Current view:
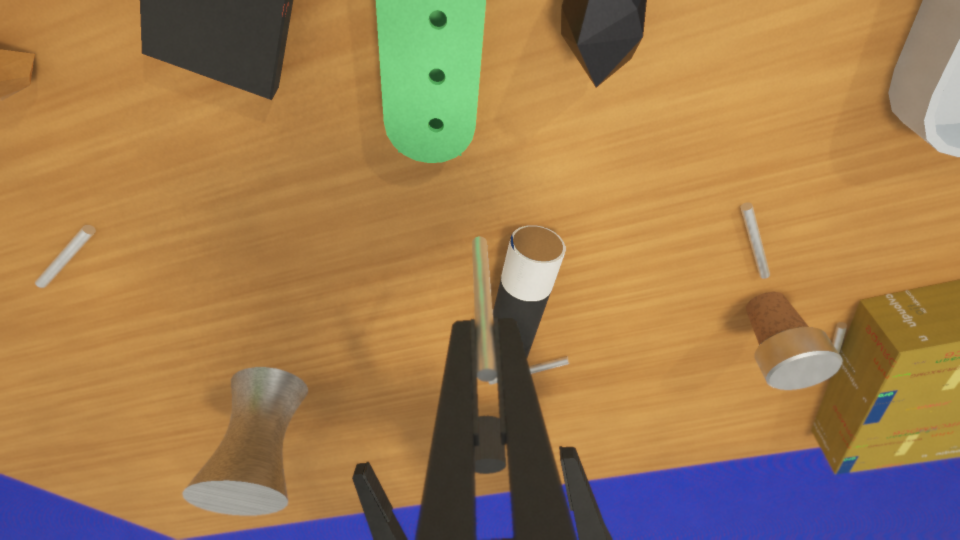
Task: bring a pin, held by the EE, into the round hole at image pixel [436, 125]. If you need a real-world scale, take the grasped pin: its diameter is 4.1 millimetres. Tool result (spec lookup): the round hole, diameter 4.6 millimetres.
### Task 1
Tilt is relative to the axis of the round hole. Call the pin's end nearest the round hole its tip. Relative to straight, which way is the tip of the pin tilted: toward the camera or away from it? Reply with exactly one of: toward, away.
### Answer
away
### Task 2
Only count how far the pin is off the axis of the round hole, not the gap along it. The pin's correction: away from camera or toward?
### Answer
Toward the camera.
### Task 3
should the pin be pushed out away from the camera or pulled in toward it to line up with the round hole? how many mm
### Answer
pulled in toward the camera, 16.0 mm
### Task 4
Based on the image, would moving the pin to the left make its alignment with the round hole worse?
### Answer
No
